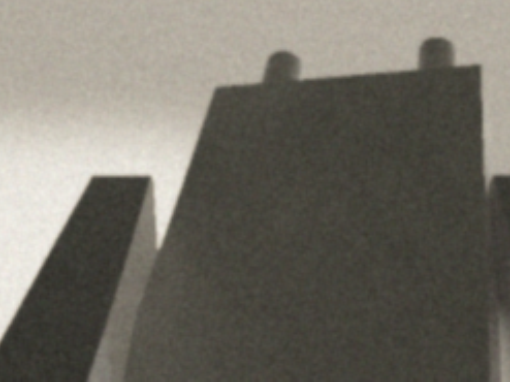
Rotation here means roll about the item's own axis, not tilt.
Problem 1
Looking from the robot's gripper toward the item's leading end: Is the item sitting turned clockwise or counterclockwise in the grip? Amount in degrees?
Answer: 11 degrees counterclockwise

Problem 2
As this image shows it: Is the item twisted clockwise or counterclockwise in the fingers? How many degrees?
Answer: 11 degrees counterclockwise

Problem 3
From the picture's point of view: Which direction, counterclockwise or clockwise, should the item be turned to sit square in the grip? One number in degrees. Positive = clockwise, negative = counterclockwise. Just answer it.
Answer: 11

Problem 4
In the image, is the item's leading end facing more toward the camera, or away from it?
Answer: away

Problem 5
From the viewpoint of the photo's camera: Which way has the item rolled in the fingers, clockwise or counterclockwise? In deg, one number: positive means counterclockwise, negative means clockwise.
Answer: 11
